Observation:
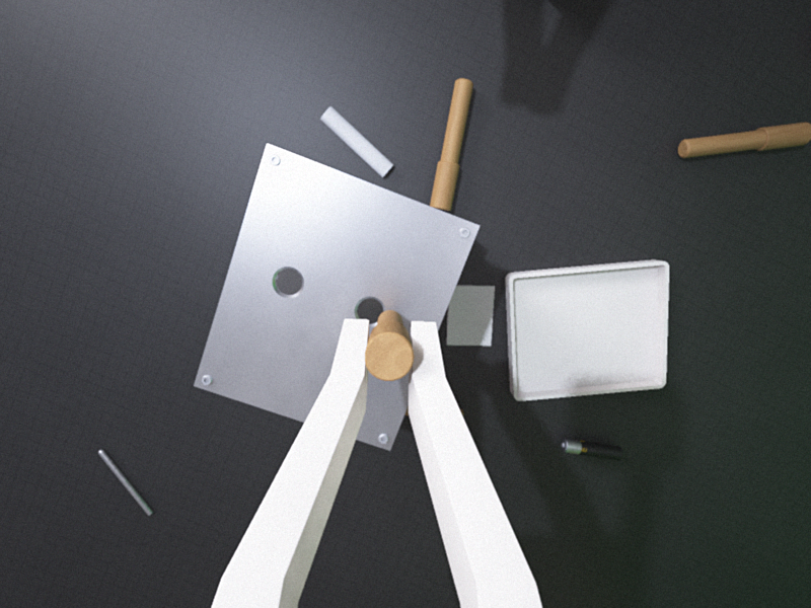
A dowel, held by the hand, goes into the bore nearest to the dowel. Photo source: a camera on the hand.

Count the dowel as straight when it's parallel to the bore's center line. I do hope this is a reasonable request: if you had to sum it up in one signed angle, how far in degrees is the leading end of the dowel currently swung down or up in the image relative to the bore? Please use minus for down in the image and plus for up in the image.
-6°
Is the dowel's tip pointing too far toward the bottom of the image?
Yes
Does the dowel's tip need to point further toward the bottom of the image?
No
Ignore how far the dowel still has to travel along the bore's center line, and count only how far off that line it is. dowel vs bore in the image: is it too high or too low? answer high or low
low
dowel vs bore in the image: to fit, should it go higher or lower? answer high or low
high
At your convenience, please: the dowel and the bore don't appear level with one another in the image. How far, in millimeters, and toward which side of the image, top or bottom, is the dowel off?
Toward the bottom, 5 mm
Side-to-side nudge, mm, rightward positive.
-10 mm
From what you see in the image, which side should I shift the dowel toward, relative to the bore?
The left
